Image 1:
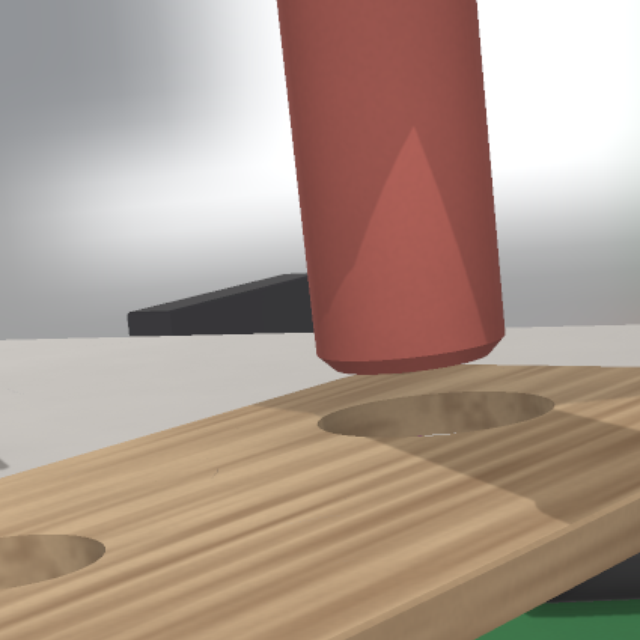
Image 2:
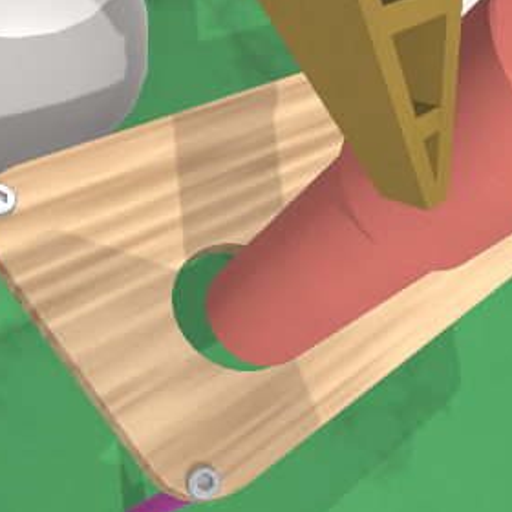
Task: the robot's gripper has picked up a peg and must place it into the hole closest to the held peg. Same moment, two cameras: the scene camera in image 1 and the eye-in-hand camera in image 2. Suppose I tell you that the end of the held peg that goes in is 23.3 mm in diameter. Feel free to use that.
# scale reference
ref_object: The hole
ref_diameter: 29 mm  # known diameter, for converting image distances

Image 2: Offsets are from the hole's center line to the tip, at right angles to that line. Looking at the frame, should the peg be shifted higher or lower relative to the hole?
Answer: Higher
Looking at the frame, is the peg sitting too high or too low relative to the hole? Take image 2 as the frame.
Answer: Too low
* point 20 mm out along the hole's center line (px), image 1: [422, 248]
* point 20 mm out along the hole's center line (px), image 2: [281, 270]
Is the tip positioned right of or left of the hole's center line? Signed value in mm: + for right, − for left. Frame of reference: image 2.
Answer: 2
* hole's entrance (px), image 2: [241, 305]
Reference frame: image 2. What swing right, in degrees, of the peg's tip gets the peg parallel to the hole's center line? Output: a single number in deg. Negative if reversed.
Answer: 1
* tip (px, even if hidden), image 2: [258, 314]
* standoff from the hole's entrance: 6 mm
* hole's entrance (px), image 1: [434, 413]
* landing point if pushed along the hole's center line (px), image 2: [246, 324]
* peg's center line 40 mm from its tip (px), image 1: [378, 24]
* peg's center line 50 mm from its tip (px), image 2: [389, 211]
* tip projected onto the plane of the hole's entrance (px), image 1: [415, 409]
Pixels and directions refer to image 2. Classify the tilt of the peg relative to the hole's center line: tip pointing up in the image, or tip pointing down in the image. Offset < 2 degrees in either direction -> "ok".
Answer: ok
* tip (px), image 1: [412, 360]
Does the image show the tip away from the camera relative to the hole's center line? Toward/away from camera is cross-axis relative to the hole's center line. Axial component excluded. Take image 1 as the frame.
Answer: yes
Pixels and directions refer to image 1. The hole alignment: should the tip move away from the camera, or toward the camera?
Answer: toward
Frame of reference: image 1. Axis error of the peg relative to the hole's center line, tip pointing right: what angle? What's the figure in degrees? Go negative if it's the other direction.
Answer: 1
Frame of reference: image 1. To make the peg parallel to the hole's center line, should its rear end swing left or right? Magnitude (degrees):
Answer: right, 1 degree
